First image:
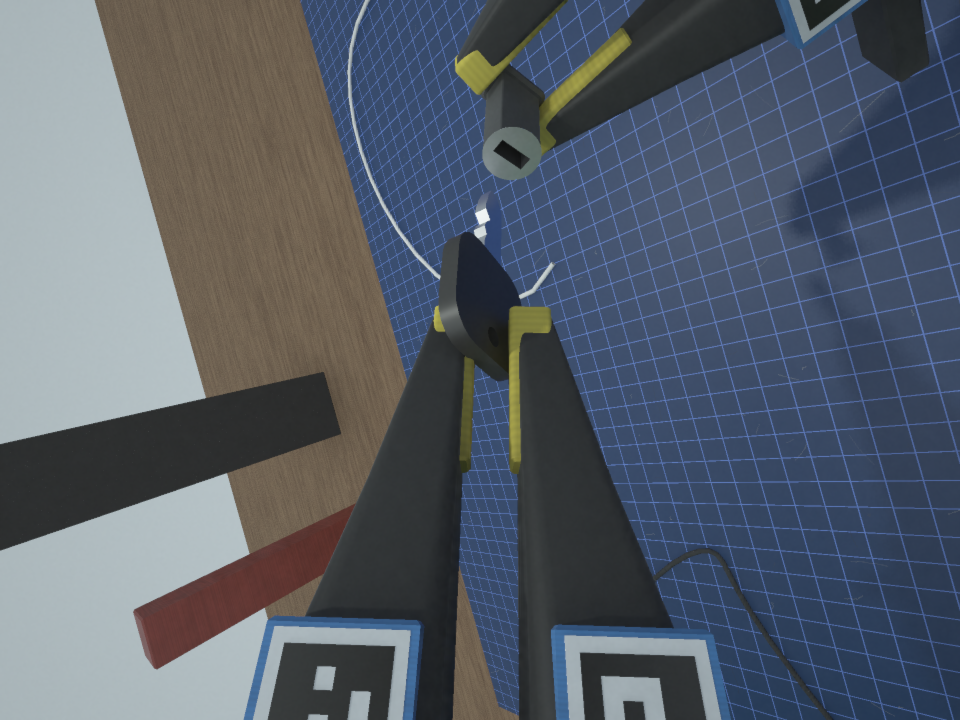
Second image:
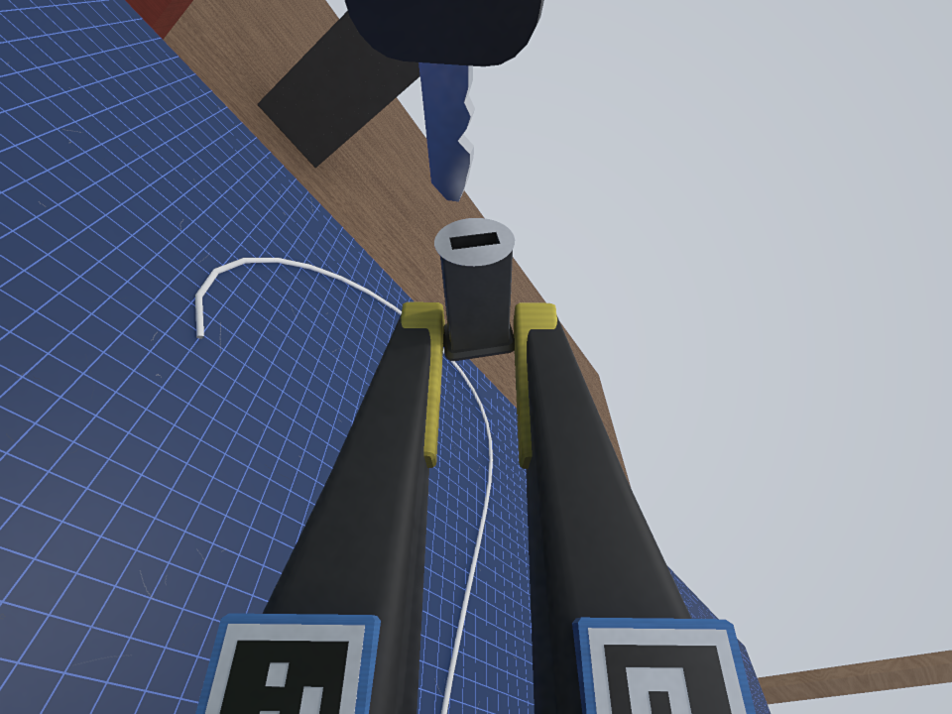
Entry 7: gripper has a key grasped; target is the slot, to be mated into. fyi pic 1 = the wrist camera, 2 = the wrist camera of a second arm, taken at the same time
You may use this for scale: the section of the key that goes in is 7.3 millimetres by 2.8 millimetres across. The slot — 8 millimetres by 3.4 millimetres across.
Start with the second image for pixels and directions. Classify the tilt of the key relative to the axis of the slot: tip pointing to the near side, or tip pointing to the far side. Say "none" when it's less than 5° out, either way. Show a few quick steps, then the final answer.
Tip at [454, 196]
20 mm back along its center line: [447, 69]
If it were straight, that would be at [446, 68]
The difference has a component of 1.7 px to the near side
At about 2.43 px/mm, that's 1.7 / 2.43 = 0.7 mm
Its tail end leans asin(0.7 / 20) = 2° that way, so its tip points to the far side
Answer: none
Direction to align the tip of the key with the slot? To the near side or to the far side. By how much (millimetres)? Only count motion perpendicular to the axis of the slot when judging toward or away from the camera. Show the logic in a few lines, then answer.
The second image: tip at [454, 196], slot at [474, 240]
The first image: tip at [488, 195], slot at [511, 154]
Let g be the gap along the axis, d the offset away from the second image's camera, and s the offset to the right in the second image
s ≈ -3.0 mm
In the second image it looks 7.7 mm out along the axis: 0.82 g + 0.58 d + 0.01 s = 7.7
In the first image it looks -5.3 mm across the axis (right is positive): -0.7 d - 0.71 s = -5.3
Solving: g = 1.9 mm, d = 10.6 mm
Answer: 10.6 mm to the near side
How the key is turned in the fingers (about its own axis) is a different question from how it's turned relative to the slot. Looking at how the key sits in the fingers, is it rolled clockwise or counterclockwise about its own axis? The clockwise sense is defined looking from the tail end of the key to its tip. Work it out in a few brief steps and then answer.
Across its tip, its midline runs from [448, 196] to [460, 197]
Square in the fingers, that would run from [450, 194] to [459, 199]
So it's rolled about 31° counterclockwise
Answer: counterclockwise
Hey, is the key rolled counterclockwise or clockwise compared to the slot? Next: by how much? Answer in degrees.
23° clockwise
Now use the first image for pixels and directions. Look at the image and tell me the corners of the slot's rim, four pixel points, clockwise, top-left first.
[502, 139], [530, 158], [520, 169], [492, 150]
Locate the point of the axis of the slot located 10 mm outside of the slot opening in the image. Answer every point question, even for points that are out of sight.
[511, 184]
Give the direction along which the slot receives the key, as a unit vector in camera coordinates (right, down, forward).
[0.05, -0.87, 0.50]
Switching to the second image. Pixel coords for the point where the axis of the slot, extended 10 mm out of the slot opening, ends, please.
[472, 183]
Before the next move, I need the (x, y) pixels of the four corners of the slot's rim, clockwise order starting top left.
[449, 237], [496, 231], [500, 243], [452, 250]
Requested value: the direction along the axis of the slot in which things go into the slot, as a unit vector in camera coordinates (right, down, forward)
[0.03, 0.65, 0.76]
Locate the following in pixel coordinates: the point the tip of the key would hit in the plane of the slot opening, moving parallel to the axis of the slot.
[455, 206]
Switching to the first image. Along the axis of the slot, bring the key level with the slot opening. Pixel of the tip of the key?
[489, 190]
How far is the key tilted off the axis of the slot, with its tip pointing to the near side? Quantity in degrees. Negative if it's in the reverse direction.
-2
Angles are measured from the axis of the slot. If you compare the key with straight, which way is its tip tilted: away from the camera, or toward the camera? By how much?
Away from the camera, 2 degrees
